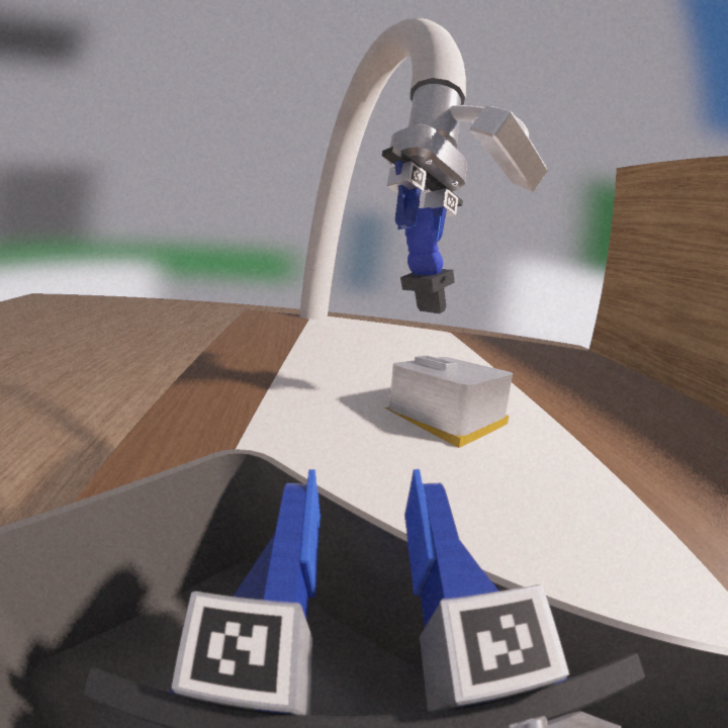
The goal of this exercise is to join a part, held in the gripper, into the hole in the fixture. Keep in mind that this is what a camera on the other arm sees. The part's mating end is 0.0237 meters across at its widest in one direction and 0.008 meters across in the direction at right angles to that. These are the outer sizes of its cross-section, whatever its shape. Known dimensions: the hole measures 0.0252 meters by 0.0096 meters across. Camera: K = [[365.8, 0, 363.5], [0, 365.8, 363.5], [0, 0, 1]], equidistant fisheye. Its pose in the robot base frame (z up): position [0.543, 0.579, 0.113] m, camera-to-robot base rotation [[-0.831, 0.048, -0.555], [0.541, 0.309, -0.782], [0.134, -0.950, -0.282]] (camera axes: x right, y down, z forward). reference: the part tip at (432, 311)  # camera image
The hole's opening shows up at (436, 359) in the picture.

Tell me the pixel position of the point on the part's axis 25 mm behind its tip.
(427, 280)

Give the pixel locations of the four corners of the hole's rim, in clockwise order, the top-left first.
(420, 357), (427, 356), (452, 362), (445, 363)

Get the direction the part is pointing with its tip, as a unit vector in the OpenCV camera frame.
[0.19, 0.88, 0.42]

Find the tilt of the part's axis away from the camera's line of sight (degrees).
71

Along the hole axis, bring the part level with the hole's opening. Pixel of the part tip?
(427, 357)

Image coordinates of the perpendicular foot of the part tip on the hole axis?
(440, 312)

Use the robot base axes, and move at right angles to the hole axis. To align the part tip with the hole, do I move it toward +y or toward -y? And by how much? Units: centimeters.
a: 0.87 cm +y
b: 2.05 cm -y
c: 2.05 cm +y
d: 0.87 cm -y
a

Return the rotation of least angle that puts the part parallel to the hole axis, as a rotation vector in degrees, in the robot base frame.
[3, -20, -2]

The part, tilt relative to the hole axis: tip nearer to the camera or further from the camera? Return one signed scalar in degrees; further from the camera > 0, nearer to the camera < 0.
16

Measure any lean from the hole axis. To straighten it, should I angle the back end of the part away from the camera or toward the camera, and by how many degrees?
Away from the camera, 16 degrees

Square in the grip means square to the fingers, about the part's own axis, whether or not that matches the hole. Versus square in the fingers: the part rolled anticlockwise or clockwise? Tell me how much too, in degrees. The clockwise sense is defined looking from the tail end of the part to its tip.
1 degree anticlockwise

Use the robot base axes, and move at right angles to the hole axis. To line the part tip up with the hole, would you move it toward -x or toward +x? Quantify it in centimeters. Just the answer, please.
0.08 cm -x

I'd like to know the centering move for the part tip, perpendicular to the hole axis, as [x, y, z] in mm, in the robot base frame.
[-0.8, 8.7, 0.9]

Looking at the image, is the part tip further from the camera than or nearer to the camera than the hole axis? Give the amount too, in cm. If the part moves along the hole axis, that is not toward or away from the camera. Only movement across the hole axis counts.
Can't tell exactly from this view: probably between 0.70 cm nearer and 1.10 cm further. I'd look again from closer, or from another side.

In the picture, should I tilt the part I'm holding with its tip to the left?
Yes
